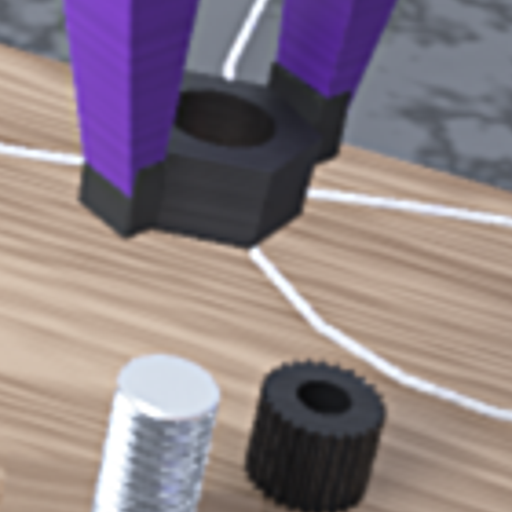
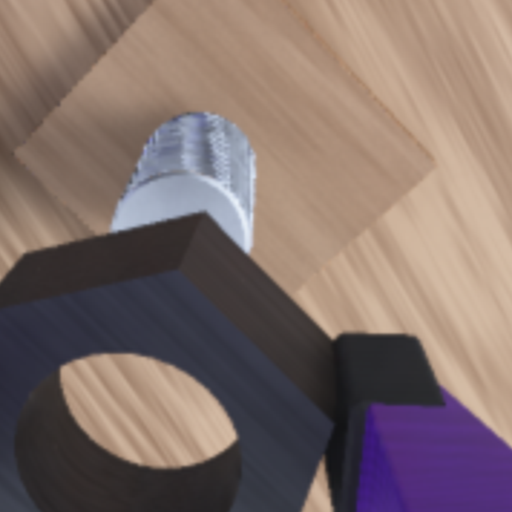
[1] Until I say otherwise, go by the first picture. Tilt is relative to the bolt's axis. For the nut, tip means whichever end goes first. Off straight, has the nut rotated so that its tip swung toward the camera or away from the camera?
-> Toward the camera

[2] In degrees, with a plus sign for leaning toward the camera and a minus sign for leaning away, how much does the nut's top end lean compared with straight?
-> -3.4°

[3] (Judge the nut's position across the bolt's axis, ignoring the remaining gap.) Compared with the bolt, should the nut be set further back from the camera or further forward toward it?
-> Further back

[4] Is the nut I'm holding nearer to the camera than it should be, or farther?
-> It's nearer than it should be.

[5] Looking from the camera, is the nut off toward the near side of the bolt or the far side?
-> Near side

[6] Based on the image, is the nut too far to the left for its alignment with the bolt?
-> Yes

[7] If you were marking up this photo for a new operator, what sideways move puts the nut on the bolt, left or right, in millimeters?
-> Right, 1 mm

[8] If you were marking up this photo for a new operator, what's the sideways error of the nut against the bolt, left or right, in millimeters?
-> Left, 1 mm
